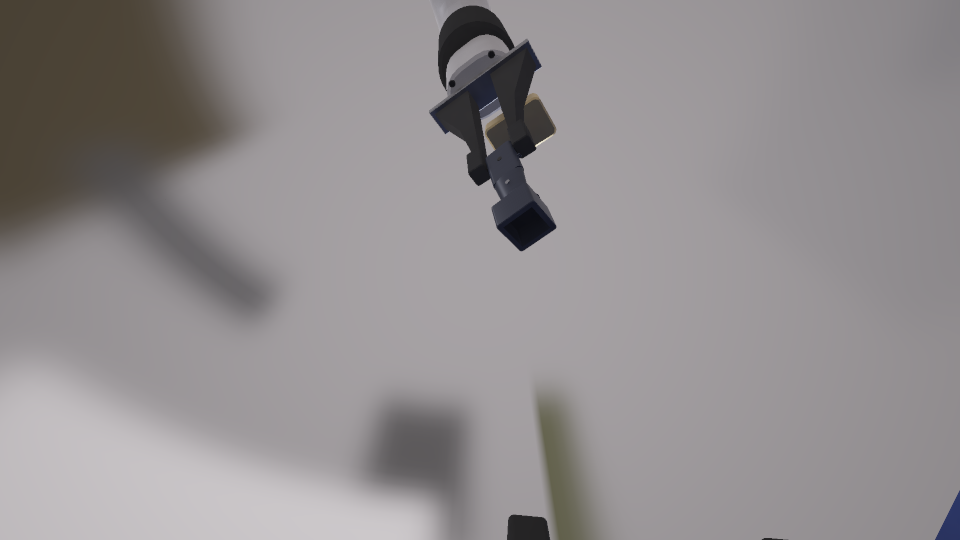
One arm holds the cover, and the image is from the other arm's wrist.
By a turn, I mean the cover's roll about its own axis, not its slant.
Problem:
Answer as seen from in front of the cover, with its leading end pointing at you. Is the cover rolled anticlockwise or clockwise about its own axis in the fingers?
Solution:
Anticlockwise
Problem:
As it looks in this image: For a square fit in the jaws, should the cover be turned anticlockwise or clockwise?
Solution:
Clockwise
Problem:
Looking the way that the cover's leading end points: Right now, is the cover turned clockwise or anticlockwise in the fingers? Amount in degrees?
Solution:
Clockwise, 5 degrees
